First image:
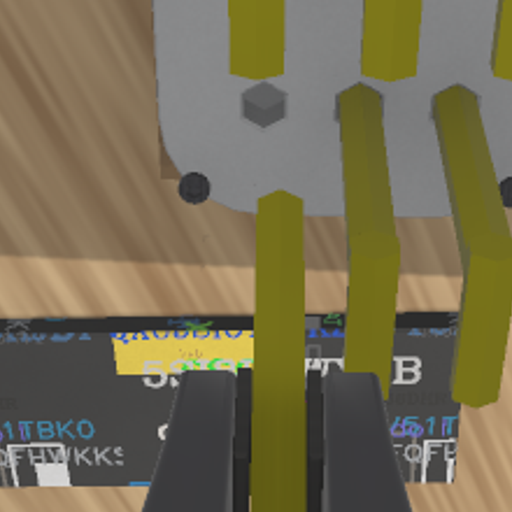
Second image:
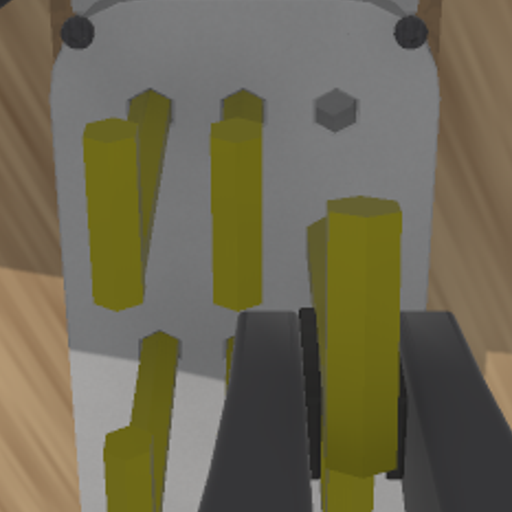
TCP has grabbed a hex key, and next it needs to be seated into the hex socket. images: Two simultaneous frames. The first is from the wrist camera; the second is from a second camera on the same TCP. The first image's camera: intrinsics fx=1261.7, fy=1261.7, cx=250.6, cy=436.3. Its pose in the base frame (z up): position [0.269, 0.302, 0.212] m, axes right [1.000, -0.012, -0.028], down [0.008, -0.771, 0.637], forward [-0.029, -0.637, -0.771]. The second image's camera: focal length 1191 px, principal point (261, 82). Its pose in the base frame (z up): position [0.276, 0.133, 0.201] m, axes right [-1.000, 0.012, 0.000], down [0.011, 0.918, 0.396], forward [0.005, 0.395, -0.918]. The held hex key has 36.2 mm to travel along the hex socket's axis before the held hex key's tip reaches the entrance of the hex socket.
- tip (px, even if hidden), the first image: (280, 206)
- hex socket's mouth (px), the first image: (263, 106)
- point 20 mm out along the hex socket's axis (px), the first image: (261, 166)
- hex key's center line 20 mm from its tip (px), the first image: (279, 316)
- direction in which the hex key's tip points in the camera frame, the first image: [0.02, -0.81, 0.59]
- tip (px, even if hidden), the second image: (329, 238)
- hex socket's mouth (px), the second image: (335, 112)
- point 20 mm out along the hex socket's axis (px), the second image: (343, 169)
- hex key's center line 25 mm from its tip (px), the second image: (339, 300)
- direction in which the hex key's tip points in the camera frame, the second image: [0.01, -0.16, 0.99]
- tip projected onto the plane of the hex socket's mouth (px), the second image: (317, 125)
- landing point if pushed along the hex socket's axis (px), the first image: (282, 93)

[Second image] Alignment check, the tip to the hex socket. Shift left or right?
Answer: right

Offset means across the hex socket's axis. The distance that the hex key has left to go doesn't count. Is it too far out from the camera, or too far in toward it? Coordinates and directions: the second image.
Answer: Too far out from the camera, 2 mm.

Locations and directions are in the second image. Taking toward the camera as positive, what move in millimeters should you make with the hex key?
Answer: 2 mm

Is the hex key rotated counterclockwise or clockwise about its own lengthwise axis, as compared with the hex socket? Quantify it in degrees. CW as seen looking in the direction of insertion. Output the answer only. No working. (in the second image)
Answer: 0°

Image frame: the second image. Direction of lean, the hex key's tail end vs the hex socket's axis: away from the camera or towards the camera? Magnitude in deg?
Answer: 14° towards

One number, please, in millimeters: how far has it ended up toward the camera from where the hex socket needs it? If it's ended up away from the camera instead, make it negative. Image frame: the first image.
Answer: +2 mm

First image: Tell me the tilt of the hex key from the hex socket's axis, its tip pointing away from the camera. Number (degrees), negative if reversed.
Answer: -14

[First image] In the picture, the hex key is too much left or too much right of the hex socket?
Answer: Too much right

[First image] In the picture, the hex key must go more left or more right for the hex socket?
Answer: More left
